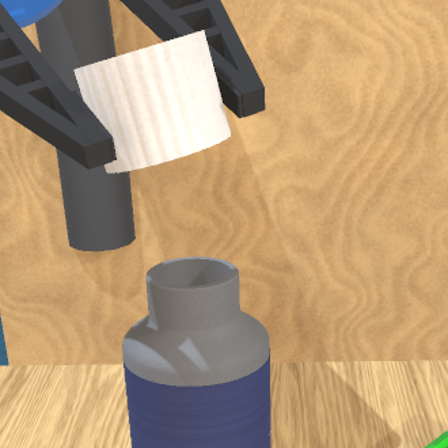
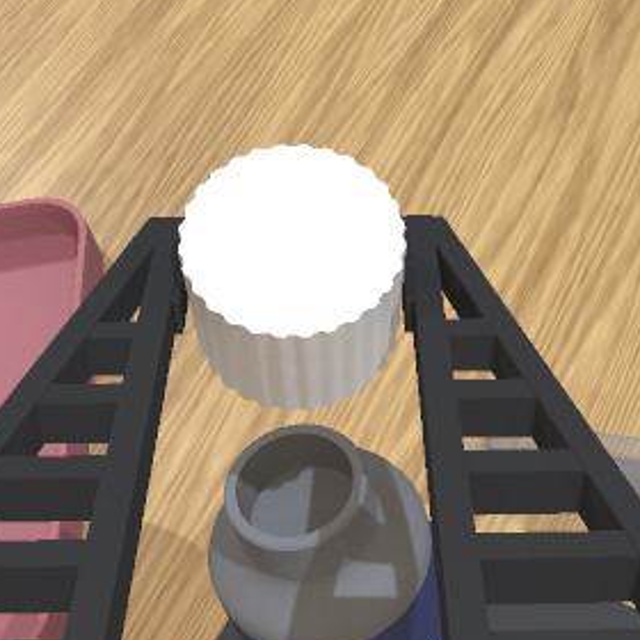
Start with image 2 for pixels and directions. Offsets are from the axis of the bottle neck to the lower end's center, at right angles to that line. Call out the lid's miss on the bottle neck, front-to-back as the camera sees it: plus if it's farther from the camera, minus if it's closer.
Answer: +4.7 mm
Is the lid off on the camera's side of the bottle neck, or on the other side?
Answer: the other side
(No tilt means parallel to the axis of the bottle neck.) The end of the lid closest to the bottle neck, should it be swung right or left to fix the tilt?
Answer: It should be swung right.
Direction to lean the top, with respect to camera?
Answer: Away from the camera.
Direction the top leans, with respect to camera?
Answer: Toward the camera.
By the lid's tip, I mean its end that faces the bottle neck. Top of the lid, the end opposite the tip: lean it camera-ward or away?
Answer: Away
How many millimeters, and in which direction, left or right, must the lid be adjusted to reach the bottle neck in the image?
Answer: 8.7 mm, left
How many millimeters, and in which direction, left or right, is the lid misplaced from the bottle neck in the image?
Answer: 8.7 mm, right
